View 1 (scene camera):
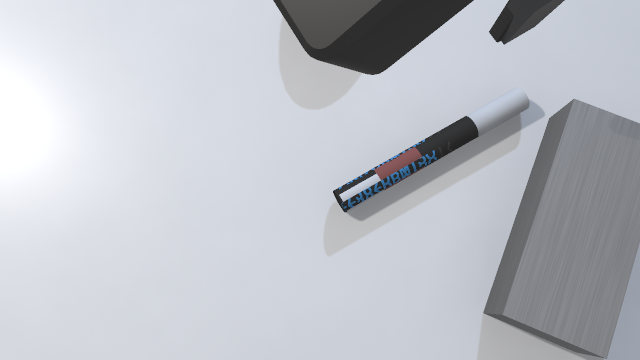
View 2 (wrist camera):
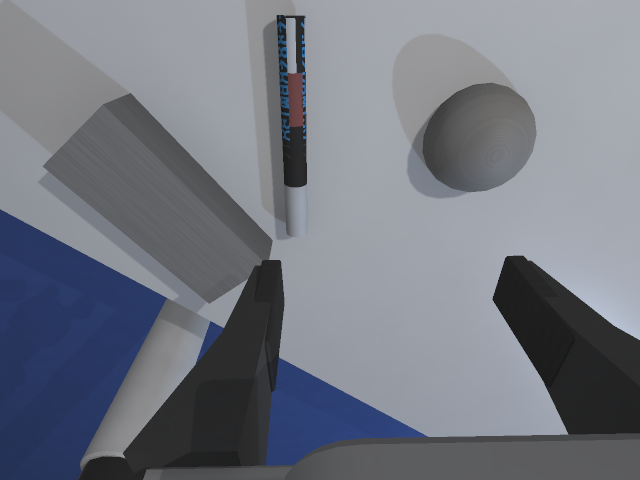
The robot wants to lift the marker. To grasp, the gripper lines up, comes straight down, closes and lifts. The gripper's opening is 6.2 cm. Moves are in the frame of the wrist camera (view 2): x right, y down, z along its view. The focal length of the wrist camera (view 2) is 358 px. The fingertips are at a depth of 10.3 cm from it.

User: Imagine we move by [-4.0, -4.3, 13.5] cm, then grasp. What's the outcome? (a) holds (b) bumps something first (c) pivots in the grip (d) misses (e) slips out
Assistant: d

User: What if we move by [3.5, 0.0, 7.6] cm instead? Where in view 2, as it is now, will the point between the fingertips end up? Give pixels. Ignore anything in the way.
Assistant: [430, 263]

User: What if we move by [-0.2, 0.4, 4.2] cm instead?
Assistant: [365, 279]

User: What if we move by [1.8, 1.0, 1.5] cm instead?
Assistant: [437, 305]

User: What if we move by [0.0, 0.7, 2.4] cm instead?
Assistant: [377, 291]

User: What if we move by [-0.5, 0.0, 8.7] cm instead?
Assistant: [349, 261]

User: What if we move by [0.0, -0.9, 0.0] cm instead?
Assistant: [390, 250]

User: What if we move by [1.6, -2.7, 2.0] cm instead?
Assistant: [424, 195]

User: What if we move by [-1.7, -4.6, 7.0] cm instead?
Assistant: [327, 169]
